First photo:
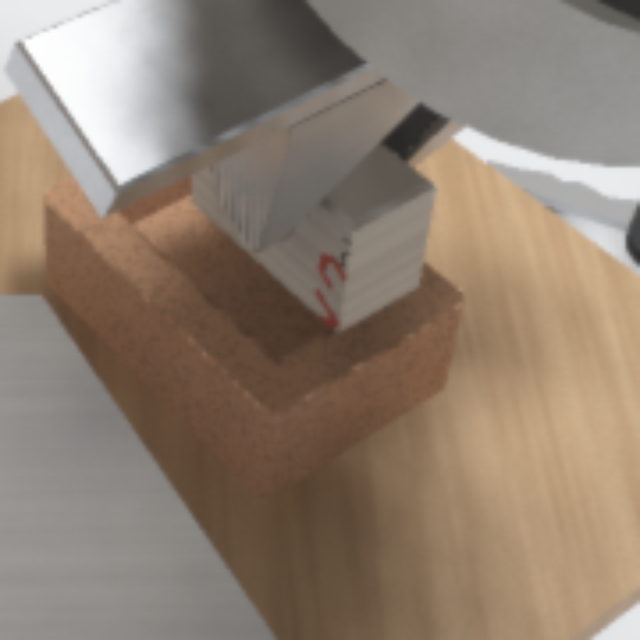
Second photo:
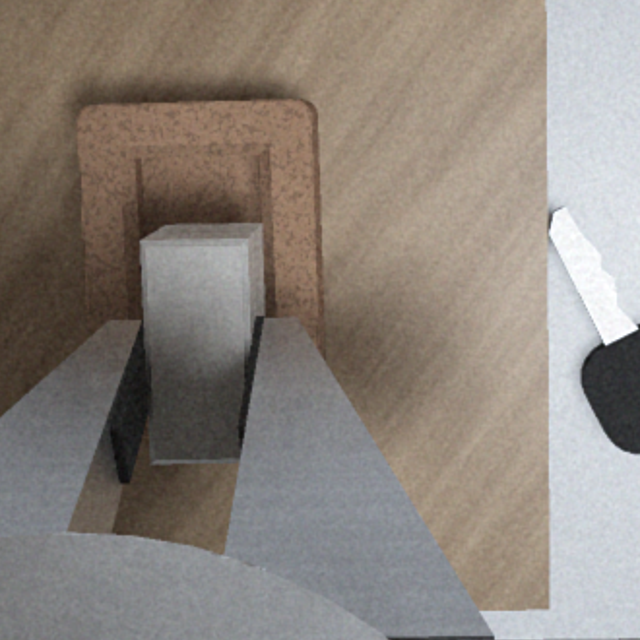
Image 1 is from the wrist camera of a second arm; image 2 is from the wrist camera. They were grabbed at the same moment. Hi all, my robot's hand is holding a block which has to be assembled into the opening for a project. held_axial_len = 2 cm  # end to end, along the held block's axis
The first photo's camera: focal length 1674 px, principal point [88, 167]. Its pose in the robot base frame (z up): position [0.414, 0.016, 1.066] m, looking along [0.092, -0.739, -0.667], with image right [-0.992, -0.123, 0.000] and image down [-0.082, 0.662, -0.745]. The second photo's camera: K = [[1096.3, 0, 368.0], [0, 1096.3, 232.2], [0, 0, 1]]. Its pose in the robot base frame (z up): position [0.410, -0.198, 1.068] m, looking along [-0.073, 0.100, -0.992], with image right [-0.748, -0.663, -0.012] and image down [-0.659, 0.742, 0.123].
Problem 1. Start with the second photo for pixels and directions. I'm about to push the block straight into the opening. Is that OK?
Not yet. Shift the block 3.4 mm to the left and 7.5 mm toward the top of the picture. Then slide it straight in.

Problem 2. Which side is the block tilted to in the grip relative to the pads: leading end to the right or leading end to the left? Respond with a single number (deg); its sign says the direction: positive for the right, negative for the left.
0

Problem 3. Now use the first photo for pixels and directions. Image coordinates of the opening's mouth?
[247, 243]

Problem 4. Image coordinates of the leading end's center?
[301, 247]

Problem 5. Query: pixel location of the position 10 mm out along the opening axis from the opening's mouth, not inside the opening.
[252, 192]

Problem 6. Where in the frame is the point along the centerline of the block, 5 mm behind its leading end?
[304, 222]

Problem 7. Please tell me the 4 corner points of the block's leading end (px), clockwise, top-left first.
[199, 207], [267, 172], [408, 290], [337, 331]

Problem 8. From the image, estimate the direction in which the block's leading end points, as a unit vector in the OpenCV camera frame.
[0.00, 0.74, 0.67]

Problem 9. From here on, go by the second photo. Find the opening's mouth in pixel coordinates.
[200, 272]

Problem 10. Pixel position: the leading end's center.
[219, 323]

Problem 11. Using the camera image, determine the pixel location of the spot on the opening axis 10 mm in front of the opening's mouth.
[189, 283]

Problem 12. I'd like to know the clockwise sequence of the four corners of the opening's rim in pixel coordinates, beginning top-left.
[132, 158], [257, 155], [266, 384], [144, 386]

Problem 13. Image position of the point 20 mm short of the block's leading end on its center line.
[197, 353]

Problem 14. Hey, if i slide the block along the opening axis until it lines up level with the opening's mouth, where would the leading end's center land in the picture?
[222, 319]

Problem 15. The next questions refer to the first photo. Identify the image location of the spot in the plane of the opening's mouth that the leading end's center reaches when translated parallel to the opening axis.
[299, 264]

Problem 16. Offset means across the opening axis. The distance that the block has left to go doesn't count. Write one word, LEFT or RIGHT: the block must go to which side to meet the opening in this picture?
LEFT

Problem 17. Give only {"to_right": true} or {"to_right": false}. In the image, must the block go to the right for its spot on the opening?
{"to_right": false}
